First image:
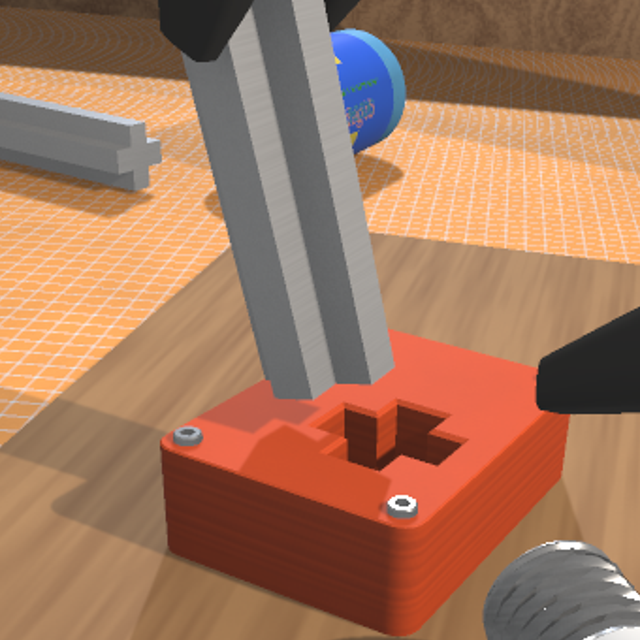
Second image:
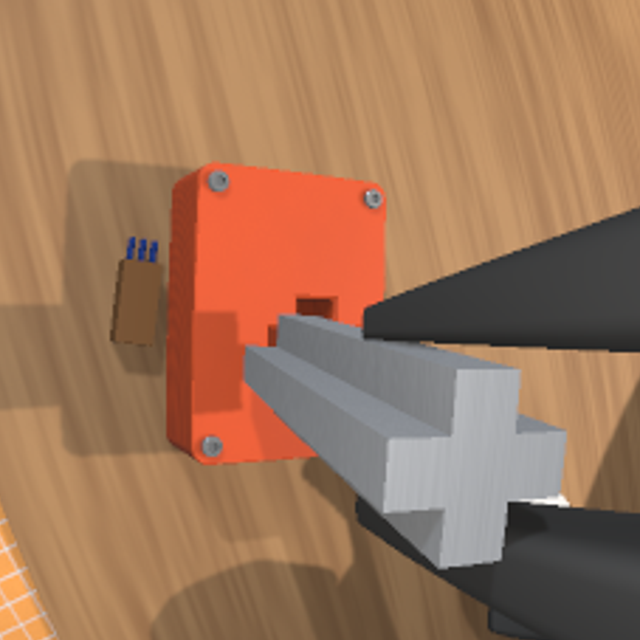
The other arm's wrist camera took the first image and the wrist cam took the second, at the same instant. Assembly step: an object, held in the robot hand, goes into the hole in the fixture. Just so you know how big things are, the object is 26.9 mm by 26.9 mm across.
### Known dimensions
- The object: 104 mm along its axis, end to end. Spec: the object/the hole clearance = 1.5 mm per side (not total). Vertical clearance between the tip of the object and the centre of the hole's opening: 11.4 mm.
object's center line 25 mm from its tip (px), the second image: [318, 378]
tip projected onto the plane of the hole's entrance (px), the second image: [275, 361]
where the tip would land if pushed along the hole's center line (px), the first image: [328, 422]
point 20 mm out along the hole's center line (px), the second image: [351, 354]

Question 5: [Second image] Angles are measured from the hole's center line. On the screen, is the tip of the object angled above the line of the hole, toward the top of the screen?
Yes

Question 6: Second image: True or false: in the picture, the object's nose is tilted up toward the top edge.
True
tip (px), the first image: [329, 373]
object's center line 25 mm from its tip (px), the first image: [303, 257]
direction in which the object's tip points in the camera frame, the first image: [0.16, 0.87, 0.47]
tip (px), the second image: [293, 364]

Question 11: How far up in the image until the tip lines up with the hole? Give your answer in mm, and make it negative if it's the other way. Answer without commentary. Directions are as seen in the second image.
5.0
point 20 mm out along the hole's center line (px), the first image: [392, 345]

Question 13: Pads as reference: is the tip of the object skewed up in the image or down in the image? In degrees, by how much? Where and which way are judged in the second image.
3° up

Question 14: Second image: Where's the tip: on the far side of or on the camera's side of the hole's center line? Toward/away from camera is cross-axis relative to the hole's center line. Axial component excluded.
camera's side

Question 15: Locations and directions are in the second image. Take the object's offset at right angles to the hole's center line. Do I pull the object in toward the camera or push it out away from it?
Push it out away from the camera, 12.4 mm.
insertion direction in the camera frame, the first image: [-0.07, 0.85, 0.52]
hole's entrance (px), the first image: [388, 432]
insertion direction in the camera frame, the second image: [-0.47, -0.01, 0.88]
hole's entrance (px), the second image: [315, 349]

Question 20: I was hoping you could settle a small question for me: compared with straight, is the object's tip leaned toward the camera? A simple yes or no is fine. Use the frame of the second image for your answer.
No

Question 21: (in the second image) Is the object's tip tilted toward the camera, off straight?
No.
